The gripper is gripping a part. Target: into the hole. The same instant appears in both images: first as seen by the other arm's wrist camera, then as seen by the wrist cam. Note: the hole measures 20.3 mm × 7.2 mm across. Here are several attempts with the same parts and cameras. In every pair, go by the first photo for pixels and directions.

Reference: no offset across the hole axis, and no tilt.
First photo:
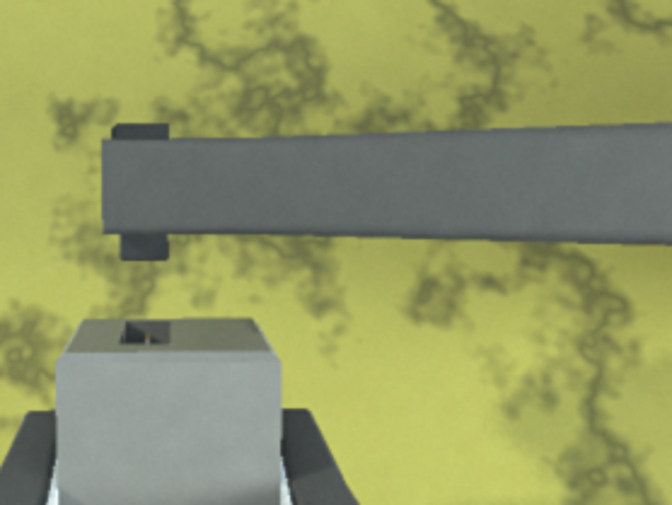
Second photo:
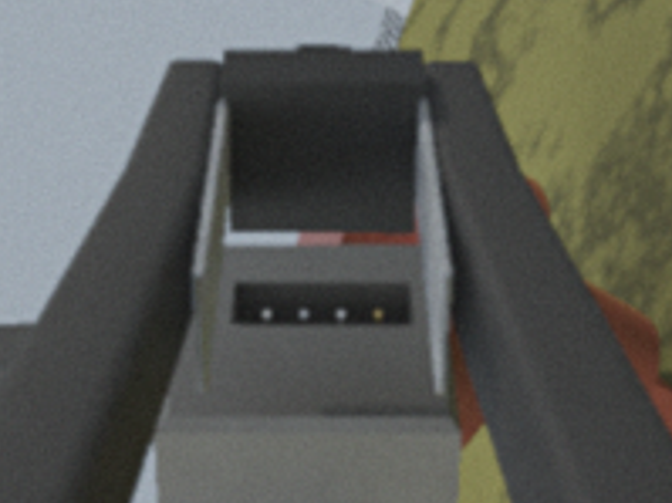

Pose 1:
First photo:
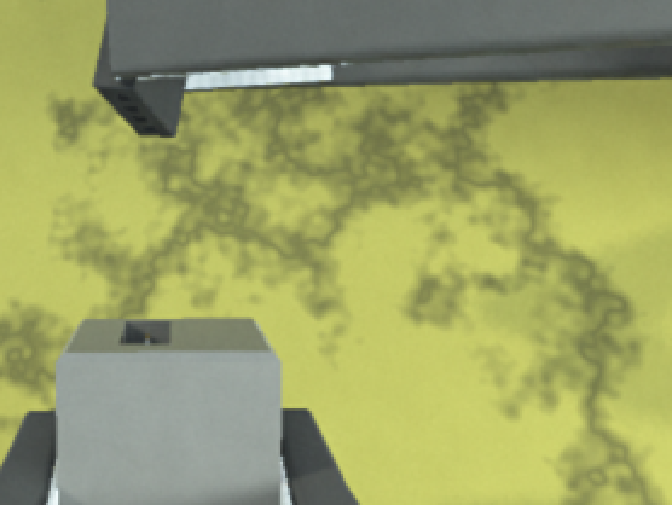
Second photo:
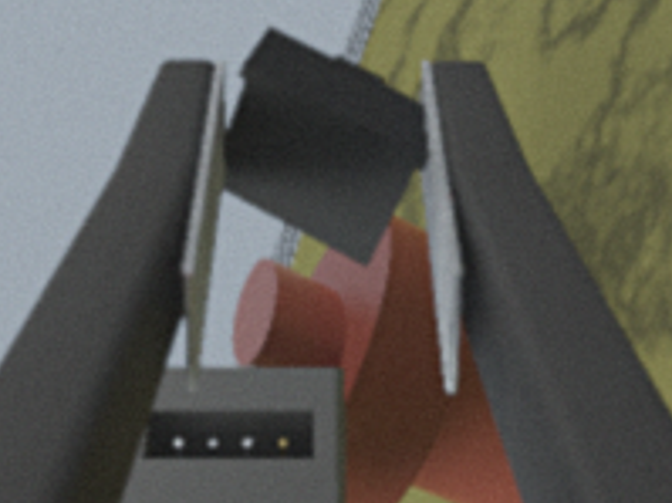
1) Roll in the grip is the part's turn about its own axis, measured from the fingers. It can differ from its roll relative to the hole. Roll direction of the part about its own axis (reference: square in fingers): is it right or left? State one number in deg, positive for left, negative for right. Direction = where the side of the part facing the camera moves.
+22
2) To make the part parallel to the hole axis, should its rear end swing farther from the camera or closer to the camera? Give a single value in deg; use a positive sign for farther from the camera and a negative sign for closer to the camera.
-17
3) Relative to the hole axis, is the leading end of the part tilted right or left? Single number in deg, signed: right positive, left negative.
-11
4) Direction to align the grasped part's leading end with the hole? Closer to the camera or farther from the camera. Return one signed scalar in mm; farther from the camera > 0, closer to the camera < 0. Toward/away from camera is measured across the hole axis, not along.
-8.2
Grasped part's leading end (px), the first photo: (136, 114)
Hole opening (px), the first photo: (146, 331)
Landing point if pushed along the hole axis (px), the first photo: (138, 323)
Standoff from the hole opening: 32.7 mm

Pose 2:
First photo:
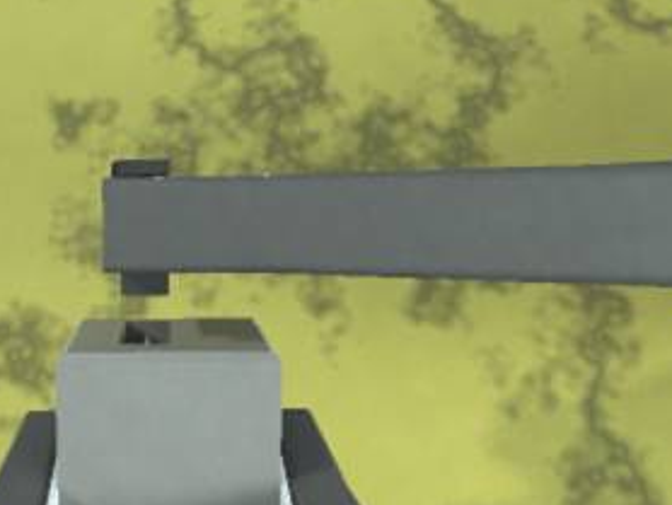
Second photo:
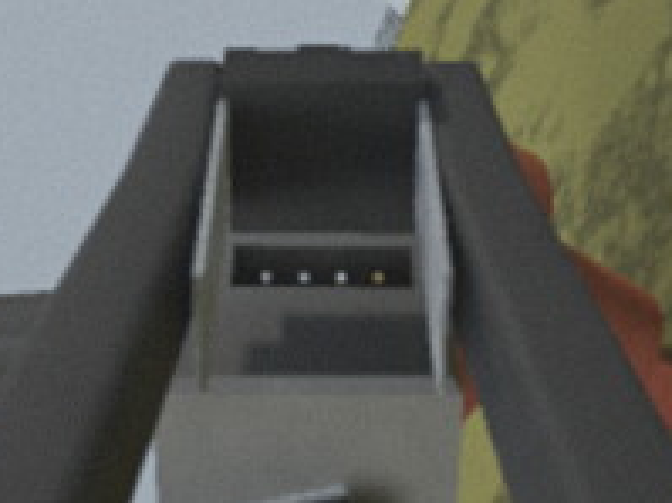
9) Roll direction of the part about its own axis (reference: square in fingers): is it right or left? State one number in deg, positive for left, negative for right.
0
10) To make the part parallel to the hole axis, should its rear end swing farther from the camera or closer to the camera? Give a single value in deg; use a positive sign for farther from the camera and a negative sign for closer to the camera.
0
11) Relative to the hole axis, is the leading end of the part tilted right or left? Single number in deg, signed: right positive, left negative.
0
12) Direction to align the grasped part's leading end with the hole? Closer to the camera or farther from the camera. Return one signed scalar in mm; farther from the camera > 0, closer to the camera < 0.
0.0
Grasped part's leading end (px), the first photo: (146, 287)
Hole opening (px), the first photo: (146, 331)
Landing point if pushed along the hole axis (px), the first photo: (146, 331)
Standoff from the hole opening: 6.6 mm

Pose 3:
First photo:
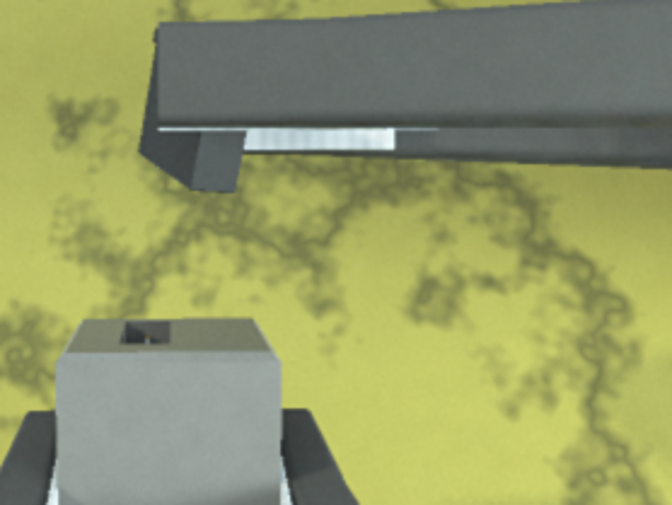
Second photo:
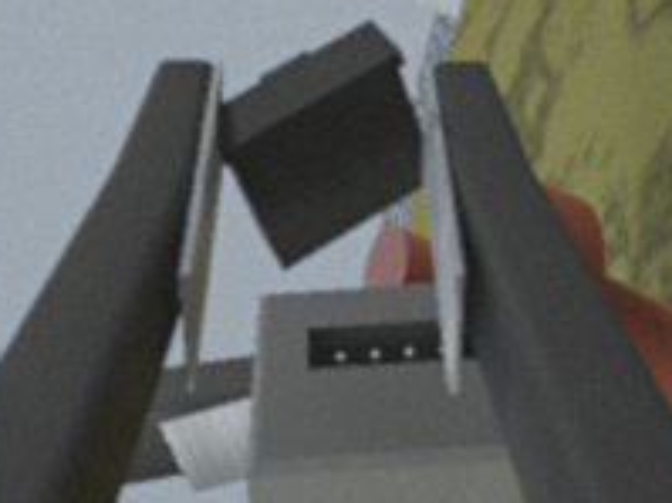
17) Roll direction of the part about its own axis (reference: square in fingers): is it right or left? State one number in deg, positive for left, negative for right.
-26
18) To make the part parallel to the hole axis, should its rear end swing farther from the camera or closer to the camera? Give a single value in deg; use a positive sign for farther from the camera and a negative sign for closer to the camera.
+13
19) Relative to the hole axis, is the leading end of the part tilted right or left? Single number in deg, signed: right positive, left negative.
-10
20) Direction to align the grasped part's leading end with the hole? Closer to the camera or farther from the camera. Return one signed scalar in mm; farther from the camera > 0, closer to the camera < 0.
+3.3
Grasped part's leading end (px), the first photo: (183, 173)
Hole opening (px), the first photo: (146, 331)
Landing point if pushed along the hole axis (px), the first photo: (184, 335)
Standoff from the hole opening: 23.6 mm

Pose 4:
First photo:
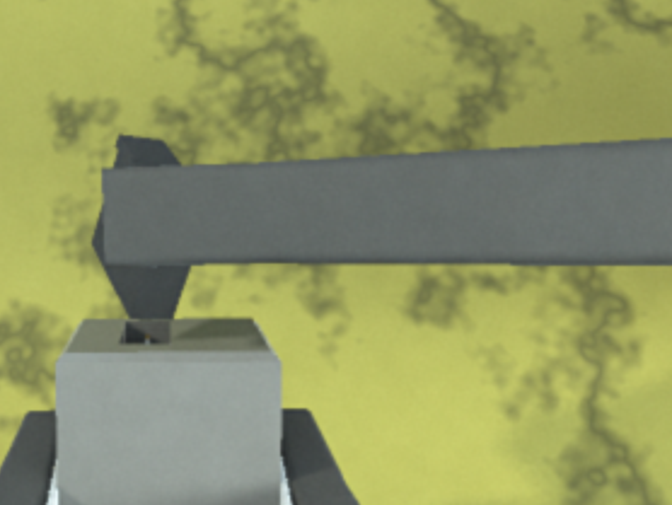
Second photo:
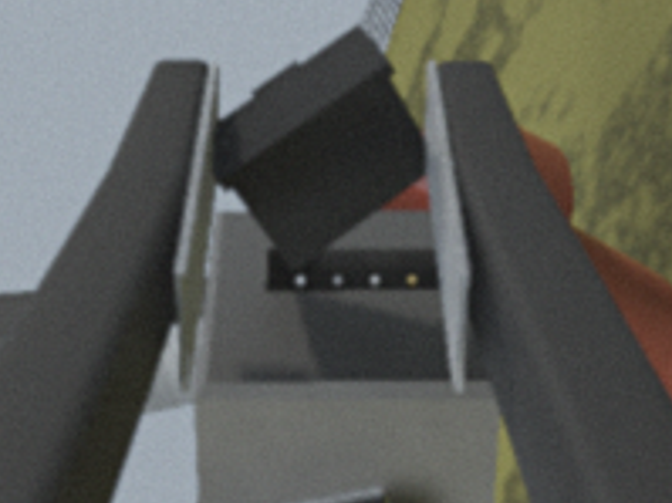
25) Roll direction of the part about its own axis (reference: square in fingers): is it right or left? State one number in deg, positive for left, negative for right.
-27
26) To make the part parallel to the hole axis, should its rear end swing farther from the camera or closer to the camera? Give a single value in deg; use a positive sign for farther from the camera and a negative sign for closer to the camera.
+24
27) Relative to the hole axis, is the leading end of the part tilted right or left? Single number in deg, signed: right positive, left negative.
-16
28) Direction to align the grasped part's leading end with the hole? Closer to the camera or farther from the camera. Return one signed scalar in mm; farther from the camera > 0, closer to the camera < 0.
+0.1
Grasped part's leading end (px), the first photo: (129, 282)
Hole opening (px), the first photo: (146, 331)
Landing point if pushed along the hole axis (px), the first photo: (129, 332)
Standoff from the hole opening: 7.5 mm

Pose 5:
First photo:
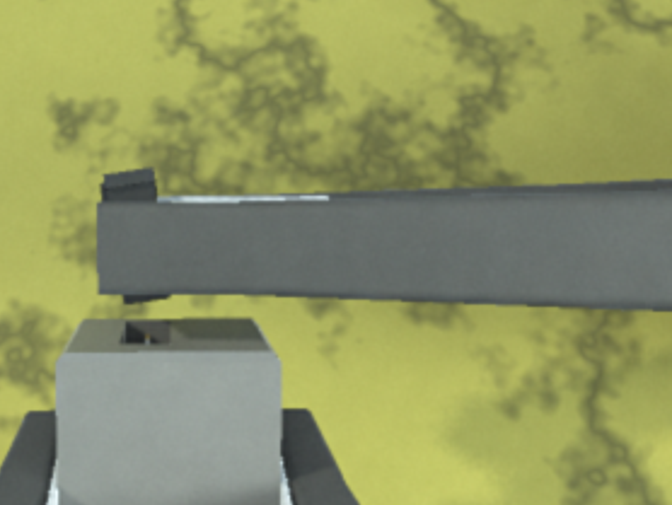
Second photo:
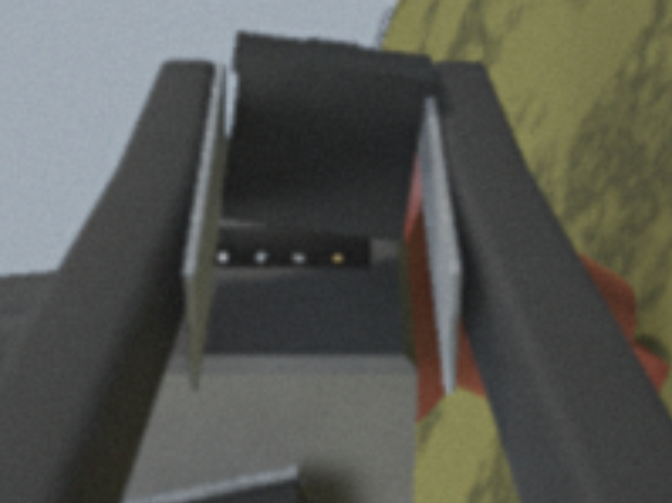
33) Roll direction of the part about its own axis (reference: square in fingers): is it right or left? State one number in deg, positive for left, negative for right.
-1
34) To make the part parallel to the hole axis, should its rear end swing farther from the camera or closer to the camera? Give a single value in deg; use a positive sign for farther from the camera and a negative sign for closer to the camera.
-8
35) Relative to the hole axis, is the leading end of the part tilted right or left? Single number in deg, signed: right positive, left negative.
+8
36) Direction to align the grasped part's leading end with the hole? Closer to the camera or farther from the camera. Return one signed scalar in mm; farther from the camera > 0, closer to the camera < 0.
-3.3
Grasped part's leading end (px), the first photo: (149, 301)
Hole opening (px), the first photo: (146, 331)
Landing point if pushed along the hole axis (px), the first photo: (149, 328)
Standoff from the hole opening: 4.1 mm
